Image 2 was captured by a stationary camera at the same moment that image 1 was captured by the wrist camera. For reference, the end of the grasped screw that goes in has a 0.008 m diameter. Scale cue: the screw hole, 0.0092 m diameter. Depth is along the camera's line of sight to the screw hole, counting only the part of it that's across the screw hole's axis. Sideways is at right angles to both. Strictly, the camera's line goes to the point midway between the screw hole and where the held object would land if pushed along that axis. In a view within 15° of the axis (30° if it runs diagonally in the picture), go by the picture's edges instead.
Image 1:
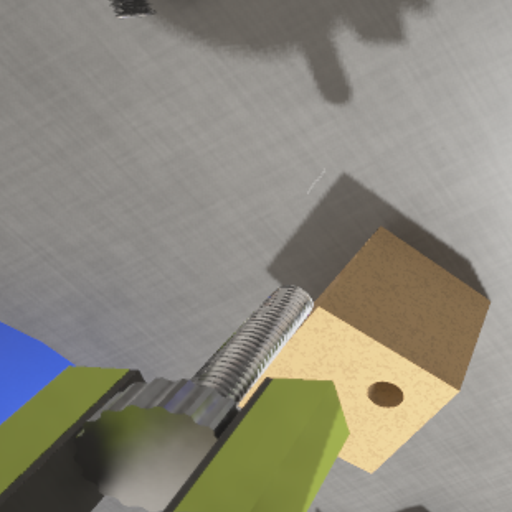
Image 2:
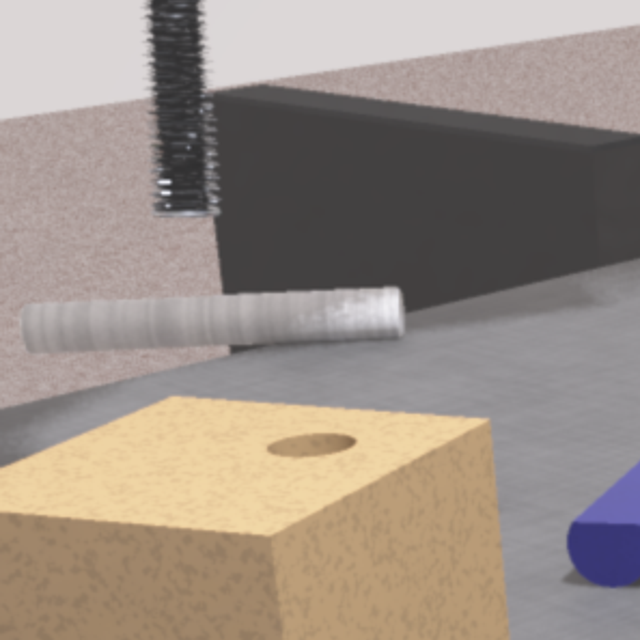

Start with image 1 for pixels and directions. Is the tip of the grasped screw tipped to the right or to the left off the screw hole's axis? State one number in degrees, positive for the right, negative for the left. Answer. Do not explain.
-1

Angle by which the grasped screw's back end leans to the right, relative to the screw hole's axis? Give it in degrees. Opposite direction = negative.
+1

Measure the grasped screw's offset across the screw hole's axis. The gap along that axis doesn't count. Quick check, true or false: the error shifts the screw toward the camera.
True

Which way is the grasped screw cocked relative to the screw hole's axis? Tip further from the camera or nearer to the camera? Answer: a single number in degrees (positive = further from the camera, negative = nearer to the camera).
+7

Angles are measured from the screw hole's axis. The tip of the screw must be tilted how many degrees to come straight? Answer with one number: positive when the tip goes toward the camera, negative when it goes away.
+7°

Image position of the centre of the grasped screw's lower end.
(292, 301)

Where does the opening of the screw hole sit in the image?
(385, 394)

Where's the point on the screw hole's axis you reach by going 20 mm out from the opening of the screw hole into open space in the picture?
(356, 453)

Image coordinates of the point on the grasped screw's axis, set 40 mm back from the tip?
(179, 433)

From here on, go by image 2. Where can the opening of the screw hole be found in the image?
(312, 445)

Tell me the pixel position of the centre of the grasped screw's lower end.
(185, 215)

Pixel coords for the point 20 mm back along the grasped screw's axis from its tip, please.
(176, 38)

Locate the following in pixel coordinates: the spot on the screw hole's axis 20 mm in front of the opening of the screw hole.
(290, 256)

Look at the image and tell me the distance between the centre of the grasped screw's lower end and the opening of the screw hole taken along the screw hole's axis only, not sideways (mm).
18 mm

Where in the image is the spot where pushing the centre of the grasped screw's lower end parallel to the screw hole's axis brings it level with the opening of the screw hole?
(204, 364)

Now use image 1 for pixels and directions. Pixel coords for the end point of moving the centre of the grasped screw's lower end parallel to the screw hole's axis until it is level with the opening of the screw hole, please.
(329, 257)

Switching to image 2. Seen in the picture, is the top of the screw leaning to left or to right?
right

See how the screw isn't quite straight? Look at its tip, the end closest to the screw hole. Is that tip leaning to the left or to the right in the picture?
Left
